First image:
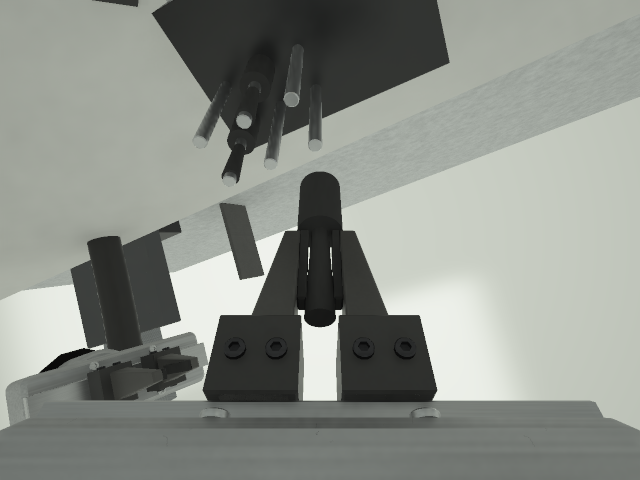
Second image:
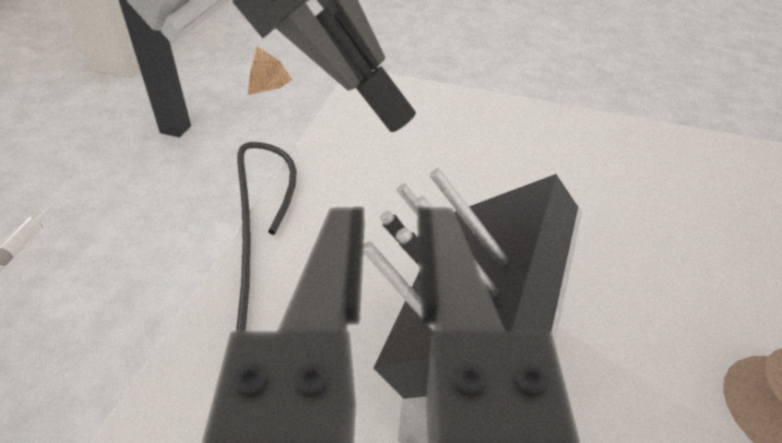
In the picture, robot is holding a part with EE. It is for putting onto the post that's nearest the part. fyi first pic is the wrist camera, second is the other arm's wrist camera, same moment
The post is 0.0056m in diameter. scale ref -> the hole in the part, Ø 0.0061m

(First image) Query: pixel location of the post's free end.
[315, 146]

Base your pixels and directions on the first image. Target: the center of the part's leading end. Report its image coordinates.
[319, 187]

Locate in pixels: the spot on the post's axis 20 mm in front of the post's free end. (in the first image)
[314, 174]

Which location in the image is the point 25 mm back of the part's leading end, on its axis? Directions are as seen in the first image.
[319, 236]

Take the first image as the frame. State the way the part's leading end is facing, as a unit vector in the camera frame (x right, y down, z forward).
[0.00, -0.68, 0.73]

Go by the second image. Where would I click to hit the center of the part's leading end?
[403, 122]

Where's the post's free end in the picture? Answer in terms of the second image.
[433, 171]

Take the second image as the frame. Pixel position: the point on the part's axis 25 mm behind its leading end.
[366, 73]

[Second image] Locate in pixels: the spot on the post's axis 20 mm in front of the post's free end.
[406, 136]

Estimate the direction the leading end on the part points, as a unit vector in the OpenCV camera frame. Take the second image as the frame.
[0.61, 0.72, 0.35]

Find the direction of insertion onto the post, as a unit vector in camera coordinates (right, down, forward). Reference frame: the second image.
[0.60, 0.72, 0.35]

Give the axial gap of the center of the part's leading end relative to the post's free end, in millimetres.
25.8

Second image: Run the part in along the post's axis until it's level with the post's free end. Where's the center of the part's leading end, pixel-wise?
[438, 168]

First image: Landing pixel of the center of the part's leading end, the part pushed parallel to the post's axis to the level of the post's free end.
[319, 150]

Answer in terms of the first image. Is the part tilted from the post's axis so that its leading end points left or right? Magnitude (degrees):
0°

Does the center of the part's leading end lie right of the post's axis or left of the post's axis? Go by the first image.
right
